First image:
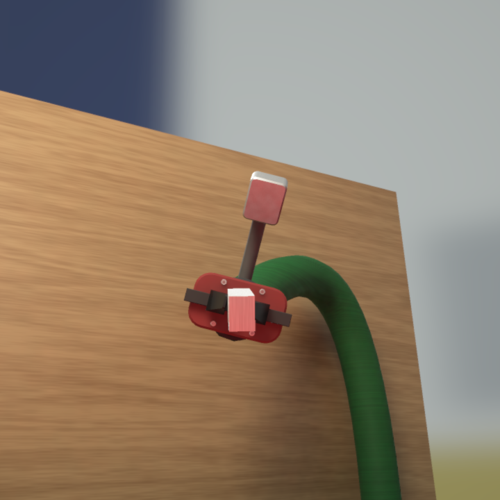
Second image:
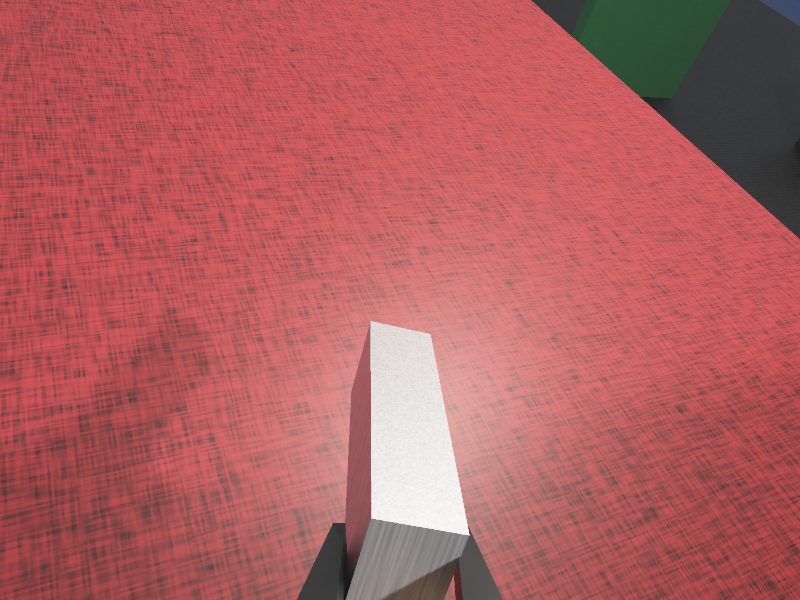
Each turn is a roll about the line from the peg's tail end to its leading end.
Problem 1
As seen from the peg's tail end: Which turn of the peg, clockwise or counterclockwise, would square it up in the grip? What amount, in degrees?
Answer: Counterclockwise, 15°

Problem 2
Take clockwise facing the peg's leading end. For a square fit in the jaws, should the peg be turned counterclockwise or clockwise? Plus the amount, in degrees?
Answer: Clockwise, 15°

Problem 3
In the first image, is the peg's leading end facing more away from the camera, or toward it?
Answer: Toward

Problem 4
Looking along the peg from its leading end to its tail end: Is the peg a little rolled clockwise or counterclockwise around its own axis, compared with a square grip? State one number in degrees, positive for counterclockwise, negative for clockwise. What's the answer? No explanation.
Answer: 15

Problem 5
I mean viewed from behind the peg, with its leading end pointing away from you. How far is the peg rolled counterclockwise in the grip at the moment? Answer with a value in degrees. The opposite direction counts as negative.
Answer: -15
